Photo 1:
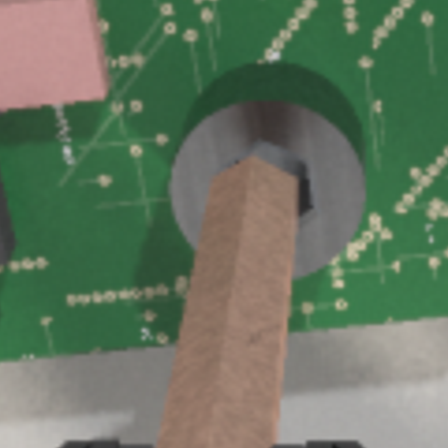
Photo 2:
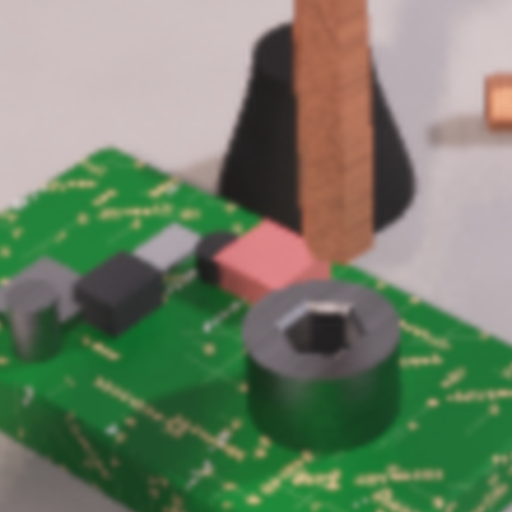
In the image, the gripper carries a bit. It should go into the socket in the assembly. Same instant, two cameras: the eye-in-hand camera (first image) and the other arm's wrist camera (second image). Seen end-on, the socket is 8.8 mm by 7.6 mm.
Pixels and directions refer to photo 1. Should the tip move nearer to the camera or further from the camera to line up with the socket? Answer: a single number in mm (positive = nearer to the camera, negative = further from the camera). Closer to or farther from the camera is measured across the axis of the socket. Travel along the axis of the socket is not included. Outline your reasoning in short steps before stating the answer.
Photo 1: tip at x=254, y=198, socket at x=267, y=193
Photo 2: tip at x=338, y=246, socket at x=321, y=328
Let g be the gap along the axis, d the offset away from photo 1's camera, and s the offset to the right in photo 1
s ≈ -1.1 mm
In photo 1 it looks 0.6 mm out along the axis: 0.38 g + 0.92 d + 0.01 s = 0.6
In photo 2 it looks 9.0 mm out along the axis: 0.77 g - 0.34 d - 0.53 s = 9.0
Solving: g = 9.5 mm, d = -3.3 mm
So: -3.3
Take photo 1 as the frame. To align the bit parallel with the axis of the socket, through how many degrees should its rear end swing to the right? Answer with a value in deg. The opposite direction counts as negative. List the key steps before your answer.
Tip at x=254, y=198
30 mm back along its center line: x=230, y=362
If it were straight, that would be at x=230, y=362
The difference has a component of 0.0 px to the right
At about 14.29 px/mm, that's 0.0 / 14.29 = 0.0 mm
Its rear end leans asin(0.0 / 30) = 0° that way
So: 0
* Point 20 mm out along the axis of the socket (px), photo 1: x=255, y=288
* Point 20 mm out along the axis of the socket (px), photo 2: x=315, y=183
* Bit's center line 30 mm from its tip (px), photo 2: x=330, y=15
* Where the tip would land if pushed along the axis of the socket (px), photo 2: x=340, y=312
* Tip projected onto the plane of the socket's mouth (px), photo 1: x=260, y=157
